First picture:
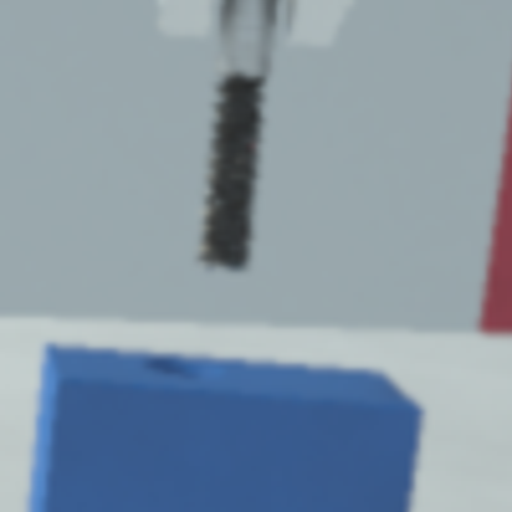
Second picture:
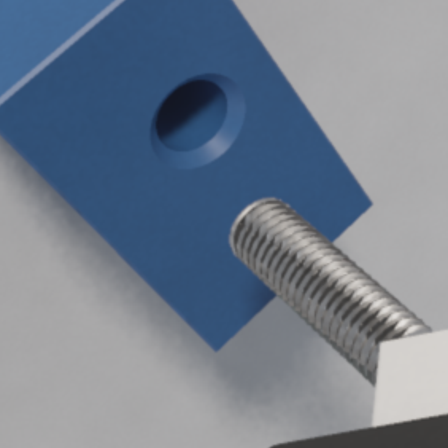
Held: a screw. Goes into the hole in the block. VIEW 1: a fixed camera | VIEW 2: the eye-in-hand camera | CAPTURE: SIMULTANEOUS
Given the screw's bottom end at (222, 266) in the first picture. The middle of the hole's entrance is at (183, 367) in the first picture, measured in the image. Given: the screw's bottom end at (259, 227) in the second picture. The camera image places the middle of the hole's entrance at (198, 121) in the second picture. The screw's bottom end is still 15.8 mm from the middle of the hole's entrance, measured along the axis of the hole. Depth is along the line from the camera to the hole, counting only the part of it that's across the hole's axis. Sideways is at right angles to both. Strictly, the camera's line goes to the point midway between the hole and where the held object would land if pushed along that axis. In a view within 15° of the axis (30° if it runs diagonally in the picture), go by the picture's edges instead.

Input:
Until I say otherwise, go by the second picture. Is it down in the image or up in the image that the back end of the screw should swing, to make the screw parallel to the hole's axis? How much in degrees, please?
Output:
Down, 1°
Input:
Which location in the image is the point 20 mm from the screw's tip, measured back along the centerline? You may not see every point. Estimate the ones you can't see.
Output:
(364, 323)
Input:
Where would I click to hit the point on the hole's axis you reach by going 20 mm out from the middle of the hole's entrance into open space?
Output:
(291, 205)
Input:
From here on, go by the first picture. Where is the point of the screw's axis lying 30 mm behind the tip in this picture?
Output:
(244, 56)
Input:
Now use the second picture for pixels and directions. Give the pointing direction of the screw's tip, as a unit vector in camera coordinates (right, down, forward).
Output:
[-0.64, -0.43, 0.64]
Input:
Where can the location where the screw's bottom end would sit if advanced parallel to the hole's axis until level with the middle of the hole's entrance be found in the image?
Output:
(188, 160)
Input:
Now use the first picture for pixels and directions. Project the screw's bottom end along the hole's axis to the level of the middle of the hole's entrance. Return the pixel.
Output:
(210, 374)
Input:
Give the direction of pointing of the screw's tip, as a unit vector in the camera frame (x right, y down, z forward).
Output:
[-0.07, 0.98, 0.21]
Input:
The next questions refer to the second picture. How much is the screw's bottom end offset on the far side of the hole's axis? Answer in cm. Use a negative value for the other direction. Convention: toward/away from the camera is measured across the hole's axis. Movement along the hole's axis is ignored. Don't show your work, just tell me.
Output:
0.30
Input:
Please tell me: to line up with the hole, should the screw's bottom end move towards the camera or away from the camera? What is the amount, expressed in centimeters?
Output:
Towards, 0.30 cm
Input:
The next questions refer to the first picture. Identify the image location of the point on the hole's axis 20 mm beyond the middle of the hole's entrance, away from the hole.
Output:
(199, 232)
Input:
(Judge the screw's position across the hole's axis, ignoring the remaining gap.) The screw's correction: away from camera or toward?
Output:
Away from the camera.
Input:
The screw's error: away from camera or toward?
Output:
Toward the camera.
